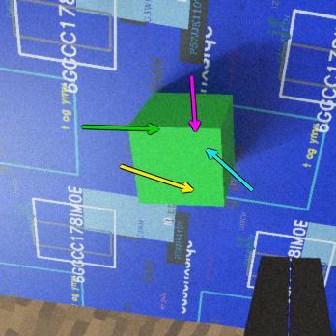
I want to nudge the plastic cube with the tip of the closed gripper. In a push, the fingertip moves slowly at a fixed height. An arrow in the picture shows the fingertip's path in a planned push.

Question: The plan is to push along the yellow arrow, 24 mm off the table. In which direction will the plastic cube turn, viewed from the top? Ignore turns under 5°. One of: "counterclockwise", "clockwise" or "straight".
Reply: counterclockwise

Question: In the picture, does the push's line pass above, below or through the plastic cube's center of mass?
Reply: Below it

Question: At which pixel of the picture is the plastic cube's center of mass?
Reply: [187, 147]

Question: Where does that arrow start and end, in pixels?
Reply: From [121, 166] to [191, 189]
